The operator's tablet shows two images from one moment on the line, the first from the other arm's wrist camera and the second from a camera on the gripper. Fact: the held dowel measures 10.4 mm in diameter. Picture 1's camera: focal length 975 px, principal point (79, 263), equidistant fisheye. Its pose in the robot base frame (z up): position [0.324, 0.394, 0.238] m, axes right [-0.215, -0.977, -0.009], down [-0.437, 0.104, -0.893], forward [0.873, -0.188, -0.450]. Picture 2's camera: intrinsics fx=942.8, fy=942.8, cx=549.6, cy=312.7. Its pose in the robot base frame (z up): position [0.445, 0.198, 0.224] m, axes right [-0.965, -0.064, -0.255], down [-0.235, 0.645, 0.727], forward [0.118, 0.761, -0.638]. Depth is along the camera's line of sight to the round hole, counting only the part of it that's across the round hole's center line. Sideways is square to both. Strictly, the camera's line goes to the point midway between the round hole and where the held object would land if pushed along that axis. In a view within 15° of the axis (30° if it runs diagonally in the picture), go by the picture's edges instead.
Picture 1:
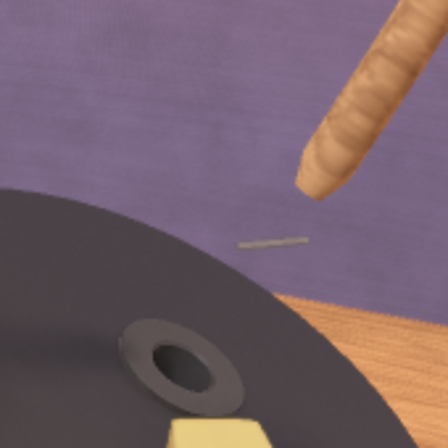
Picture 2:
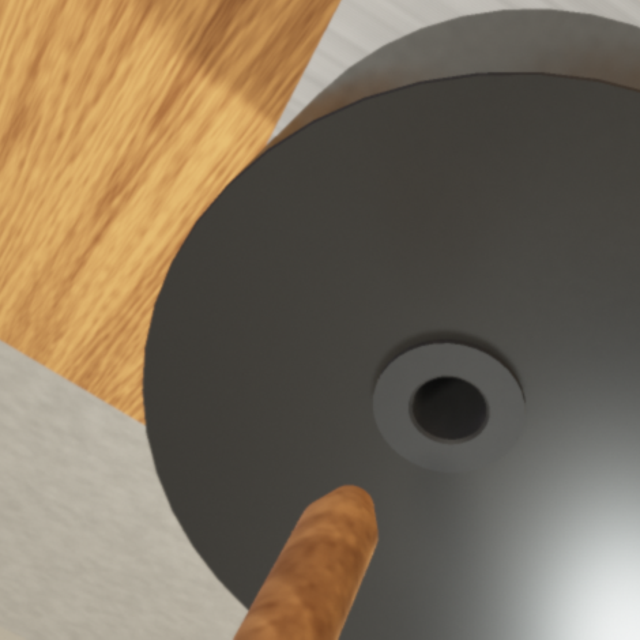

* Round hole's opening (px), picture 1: (184, 365)
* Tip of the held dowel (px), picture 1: (308, 191)
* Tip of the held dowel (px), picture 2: (351, 504)
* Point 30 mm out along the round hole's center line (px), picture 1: (260, 249)
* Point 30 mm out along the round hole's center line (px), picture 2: (425, 517)
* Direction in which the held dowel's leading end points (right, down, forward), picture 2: [0.07, -0.37, 0.93]
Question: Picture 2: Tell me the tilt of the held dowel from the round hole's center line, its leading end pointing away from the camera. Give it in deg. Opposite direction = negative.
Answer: 4
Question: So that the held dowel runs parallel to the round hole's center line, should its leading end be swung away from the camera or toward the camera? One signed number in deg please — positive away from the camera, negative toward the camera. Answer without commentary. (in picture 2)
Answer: -4
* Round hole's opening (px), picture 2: (449, 410)
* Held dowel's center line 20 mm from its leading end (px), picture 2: (305, 599)
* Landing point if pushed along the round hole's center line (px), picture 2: (400, 360)
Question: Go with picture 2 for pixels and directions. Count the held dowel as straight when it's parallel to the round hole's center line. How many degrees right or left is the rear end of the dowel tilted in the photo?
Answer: 4° left.
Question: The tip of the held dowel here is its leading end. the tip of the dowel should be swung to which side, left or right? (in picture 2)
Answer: left
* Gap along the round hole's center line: 40.1 mm
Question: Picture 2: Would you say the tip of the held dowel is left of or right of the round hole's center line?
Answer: Left
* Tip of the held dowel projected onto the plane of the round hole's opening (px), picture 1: (209, 344)
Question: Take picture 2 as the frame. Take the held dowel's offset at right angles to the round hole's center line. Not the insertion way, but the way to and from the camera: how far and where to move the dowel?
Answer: 7.5 mm farther from the camera
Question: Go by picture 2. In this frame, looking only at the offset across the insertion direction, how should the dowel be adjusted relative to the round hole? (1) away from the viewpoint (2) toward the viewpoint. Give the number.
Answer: 1
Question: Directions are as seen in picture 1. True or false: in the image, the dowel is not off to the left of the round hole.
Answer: True
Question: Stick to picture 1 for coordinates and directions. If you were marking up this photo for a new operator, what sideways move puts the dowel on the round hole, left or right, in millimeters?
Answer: Left, 1.9 mm
